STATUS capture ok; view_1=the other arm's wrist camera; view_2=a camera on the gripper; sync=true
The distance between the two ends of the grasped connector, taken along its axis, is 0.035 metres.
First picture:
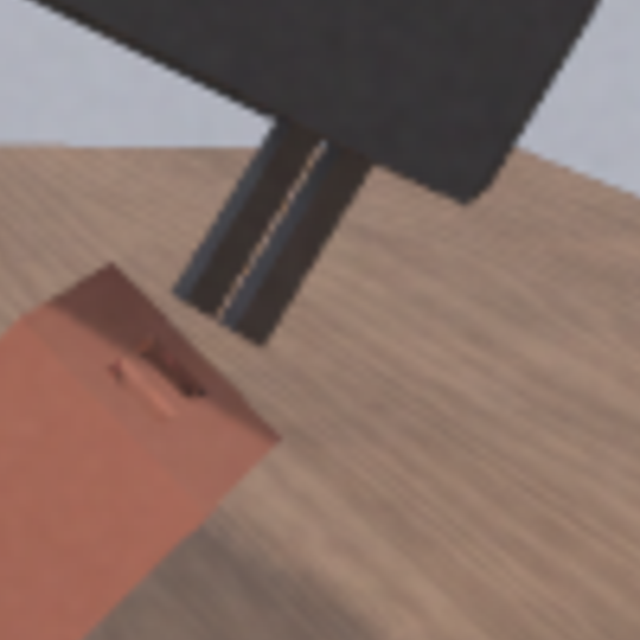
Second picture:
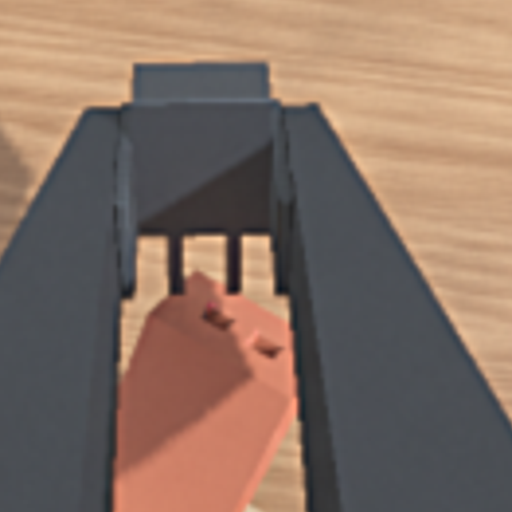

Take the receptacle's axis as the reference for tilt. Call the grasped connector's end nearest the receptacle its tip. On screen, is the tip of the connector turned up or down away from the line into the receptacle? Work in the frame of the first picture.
down
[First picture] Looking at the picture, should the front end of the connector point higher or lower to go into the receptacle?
higher
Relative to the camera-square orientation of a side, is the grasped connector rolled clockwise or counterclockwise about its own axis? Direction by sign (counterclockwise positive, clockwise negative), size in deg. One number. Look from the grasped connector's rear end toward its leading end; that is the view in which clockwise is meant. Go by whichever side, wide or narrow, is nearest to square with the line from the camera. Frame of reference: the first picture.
25
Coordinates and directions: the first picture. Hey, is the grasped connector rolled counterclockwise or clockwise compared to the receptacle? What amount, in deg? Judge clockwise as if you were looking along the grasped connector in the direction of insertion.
29° counterclockwise
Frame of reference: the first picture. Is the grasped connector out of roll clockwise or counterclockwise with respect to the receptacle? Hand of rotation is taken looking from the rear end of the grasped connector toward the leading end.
Counterclockwise
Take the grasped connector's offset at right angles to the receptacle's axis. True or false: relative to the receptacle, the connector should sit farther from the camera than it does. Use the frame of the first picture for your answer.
False
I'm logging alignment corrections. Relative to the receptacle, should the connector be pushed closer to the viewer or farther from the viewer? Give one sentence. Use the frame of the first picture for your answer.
It should be pushed closer to the viewer.
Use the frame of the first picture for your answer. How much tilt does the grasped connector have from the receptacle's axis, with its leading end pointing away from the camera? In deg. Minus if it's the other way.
-15
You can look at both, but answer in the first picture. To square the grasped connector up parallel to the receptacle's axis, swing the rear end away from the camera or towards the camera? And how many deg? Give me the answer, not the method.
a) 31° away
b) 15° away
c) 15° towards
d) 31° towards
c
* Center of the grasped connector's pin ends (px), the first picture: (215, 321)
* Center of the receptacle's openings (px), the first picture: (157, 381)
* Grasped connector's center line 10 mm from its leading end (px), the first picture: (300, 180)
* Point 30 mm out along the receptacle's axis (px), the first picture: (517, 27)
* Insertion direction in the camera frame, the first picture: [-0.70, 0.70, 0.16]
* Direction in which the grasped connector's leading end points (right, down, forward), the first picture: [-0.52, 0.85, -0.11]
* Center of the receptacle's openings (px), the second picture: (241, 330)
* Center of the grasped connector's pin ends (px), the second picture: (204, 289)
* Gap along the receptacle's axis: 3.2 mm
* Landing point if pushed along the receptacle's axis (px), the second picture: (197, 306)
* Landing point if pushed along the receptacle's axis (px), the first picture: (179, 357)
